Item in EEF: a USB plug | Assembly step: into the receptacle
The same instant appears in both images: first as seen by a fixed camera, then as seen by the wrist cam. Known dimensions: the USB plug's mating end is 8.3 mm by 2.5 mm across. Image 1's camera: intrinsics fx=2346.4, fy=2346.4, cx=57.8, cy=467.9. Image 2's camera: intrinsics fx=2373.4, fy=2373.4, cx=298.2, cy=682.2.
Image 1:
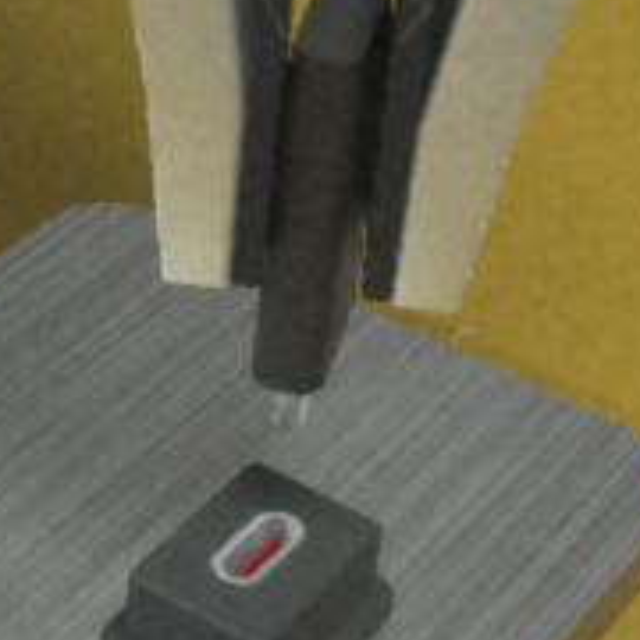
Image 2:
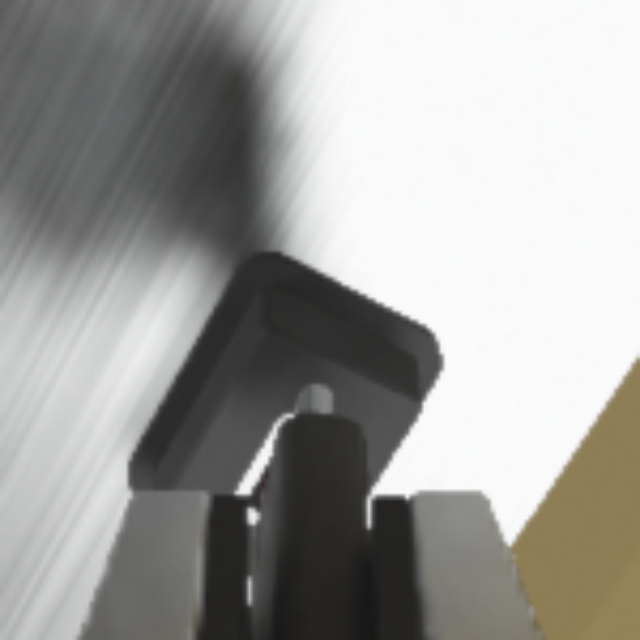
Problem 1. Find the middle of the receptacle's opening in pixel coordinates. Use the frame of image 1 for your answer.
(258, 547)

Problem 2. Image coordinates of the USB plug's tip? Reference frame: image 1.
(296, 397)

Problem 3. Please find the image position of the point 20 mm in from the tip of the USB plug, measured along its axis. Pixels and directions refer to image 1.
(316, 224)

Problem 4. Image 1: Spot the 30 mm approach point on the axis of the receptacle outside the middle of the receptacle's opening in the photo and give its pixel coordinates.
(299, 260)

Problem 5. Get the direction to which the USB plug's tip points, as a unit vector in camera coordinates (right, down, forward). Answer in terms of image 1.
[0.00, 0.65, 0.76]

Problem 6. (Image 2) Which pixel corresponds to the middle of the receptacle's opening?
(285, 468)

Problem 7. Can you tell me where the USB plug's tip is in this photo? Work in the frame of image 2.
(308, 430)

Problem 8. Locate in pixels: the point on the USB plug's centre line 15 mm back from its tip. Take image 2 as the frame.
(308, 562)

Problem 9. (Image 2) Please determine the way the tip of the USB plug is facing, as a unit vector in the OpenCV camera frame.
[0.00, -0.66, 0.75]

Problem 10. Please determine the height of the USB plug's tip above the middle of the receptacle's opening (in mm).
10.2

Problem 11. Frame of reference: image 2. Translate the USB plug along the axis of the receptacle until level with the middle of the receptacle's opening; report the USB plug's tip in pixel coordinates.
(304, 369)

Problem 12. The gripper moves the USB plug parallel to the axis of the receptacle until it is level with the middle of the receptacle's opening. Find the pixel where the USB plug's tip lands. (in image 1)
(282, 487)

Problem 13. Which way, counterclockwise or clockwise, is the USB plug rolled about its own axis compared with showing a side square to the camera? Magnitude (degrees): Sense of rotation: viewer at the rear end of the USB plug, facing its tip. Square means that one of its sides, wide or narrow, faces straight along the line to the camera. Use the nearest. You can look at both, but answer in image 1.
10.0° clockwise

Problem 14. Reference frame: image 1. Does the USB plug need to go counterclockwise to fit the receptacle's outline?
No

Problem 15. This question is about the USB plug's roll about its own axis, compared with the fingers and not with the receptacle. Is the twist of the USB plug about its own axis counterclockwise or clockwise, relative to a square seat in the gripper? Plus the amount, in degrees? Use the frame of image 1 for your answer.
10.2° clockwise

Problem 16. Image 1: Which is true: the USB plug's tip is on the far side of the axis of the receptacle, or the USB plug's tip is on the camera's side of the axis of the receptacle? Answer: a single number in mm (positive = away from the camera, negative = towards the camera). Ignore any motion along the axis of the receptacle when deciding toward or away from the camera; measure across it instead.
8.3

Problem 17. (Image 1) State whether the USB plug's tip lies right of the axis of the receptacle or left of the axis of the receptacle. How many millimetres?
1.3 mm right

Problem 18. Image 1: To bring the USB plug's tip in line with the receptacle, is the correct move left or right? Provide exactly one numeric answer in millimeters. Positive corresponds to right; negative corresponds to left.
-1.3

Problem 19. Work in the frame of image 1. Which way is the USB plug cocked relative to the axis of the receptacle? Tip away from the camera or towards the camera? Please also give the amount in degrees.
8.8° away

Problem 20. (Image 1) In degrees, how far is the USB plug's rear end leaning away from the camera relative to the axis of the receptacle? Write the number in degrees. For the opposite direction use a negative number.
-8.8

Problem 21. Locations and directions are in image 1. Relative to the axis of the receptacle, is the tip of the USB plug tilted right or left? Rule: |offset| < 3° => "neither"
neither
